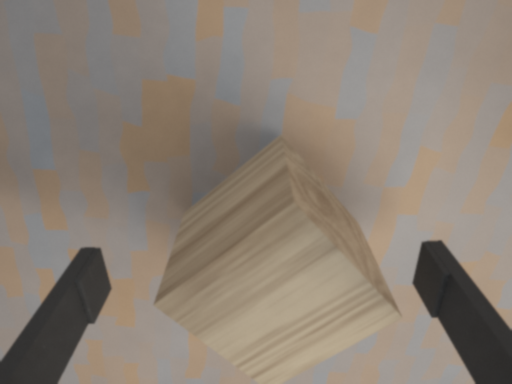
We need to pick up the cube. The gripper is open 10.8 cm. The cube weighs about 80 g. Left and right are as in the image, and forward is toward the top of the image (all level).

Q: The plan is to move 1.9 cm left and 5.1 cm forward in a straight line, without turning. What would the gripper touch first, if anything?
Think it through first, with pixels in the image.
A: Path of the gripper's tip: [261, 265] to [196, 123]
Height above the table: 2.7 cm to 2.7 cm
Nothing is in the way.
Answer: Nothing
